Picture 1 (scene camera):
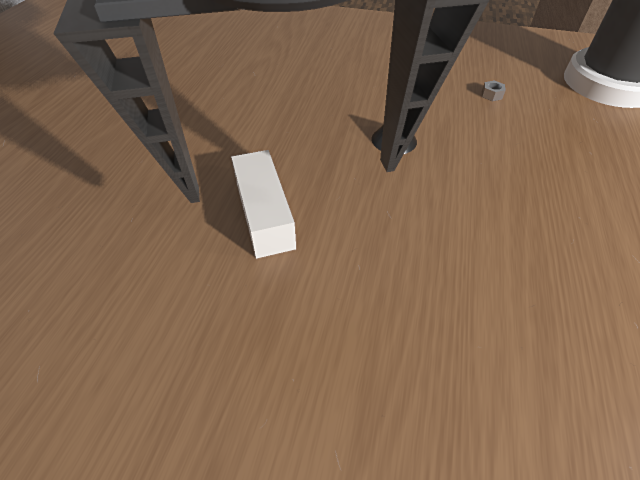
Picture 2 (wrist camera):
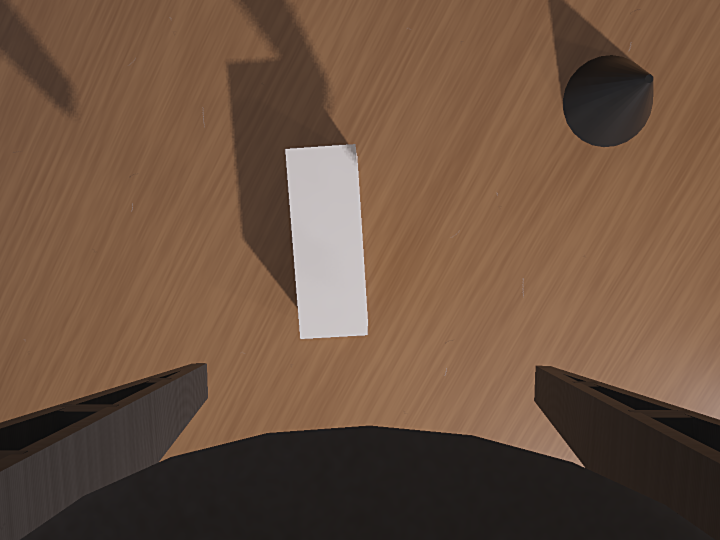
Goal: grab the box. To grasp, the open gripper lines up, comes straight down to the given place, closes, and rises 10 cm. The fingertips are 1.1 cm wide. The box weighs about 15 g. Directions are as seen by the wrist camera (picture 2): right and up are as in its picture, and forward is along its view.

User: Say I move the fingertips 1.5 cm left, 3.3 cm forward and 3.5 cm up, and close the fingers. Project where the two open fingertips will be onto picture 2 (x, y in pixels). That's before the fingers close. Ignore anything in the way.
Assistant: (201, 270) and (462, 271)

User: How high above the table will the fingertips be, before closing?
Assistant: 3.2 cm

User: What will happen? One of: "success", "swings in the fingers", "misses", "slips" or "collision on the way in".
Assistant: misses

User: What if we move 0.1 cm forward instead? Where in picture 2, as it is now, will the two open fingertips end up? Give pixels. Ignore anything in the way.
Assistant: (208, 379) and (533, 382)
